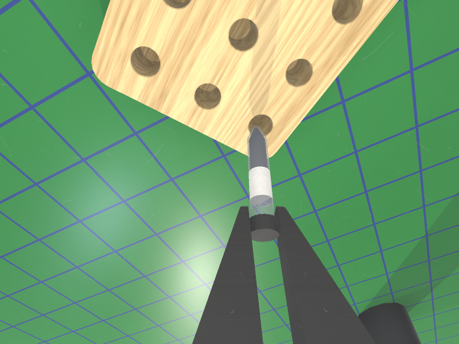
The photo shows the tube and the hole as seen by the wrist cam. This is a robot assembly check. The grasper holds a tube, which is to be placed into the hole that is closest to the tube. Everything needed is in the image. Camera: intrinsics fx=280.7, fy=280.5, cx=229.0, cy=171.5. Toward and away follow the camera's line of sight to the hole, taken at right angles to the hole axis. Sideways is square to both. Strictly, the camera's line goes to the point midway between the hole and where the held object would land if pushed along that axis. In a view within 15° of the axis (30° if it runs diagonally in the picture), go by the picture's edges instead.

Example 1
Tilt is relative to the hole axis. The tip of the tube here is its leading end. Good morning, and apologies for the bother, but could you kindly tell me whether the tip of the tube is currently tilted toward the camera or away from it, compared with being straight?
Toward
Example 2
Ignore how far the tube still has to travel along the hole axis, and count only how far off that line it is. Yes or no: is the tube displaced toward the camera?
Yes
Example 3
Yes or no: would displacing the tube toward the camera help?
No
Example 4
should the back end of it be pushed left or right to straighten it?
right
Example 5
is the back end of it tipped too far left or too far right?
left
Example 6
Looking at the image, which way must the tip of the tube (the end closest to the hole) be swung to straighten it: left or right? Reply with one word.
left
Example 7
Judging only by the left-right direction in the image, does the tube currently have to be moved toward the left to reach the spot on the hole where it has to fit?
No
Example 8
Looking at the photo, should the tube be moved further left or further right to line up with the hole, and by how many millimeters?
Further right, 3 mm
